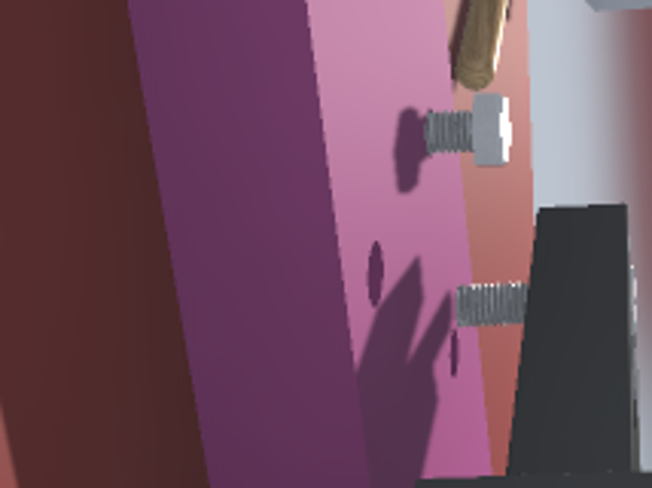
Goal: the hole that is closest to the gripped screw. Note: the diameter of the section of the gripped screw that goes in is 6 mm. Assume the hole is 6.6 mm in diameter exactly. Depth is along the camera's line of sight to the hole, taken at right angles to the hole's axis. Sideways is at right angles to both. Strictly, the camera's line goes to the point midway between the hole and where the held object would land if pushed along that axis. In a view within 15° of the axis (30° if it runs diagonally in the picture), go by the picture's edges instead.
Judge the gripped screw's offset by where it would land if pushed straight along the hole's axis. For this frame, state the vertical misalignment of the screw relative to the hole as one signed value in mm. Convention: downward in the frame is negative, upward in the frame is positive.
+6 mm
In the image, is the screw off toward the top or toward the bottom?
Top
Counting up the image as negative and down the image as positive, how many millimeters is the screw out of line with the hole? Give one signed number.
-6 mm
